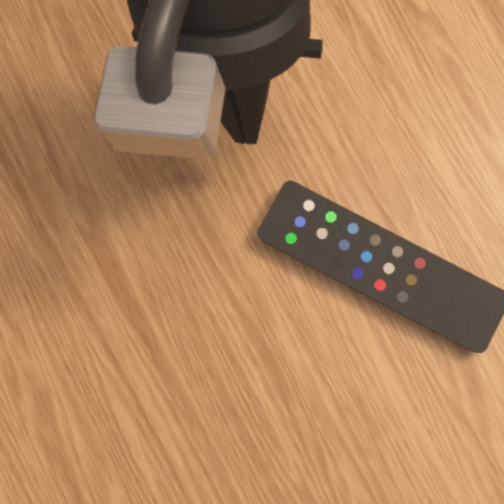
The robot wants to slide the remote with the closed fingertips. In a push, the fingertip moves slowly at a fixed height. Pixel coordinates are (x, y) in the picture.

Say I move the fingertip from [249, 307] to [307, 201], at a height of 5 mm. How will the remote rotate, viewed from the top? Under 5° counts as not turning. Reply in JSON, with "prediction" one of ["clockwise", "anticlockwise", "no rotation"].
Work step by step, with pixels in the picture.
In the picture, it goes mostly up.
The center of mass is at [382, 266].
The push's line passes left of the center of mass.
Pushing up, left of the center of mass, turns it clockwise.
Answer: {"prediction": "clockwise"}
